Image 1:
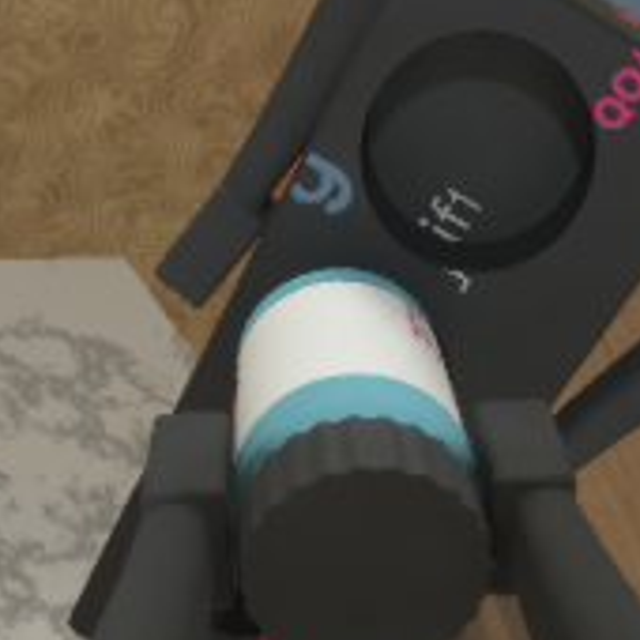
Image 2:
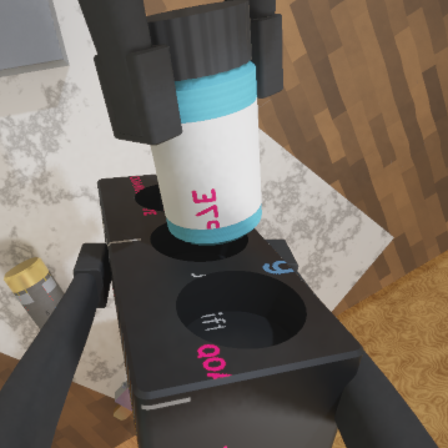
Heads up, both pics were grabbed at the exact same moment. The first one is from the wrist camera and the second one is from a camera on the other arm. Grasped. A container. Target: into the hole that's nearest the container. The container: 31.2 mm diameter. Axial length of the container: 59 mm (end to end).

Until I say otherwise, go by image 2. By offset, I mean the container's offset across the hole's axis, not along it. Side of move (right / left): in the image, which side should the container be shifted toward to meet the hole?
Left
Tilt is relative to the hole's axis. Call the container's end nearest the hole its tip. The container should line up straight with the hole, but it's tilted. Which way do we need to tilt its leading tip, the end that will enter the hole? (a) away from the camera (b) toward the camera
b
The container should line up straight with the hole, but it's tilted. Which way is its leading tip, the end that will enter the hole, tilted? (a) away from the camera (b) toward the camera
a
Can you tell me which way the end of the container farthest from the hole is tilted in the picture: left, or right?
Left
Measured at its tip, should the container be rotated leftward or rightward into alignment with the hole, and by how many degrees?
Leftward, 8°
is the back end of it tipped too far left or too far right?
left
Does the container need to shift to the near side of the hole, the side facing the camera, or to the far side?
far
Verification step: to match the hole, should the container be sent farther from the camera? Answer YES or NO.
YES
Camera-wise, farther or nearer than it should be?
Nearer
